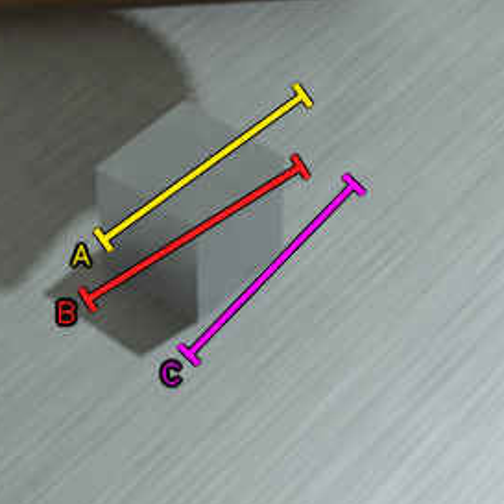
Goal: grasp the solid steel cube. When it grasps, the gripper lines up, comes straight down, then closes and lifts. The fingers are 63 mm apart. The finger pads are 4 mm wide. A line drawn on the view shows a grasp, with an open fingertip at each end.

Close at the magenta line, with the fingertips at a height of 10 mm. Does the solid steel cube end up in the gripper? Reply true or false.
false
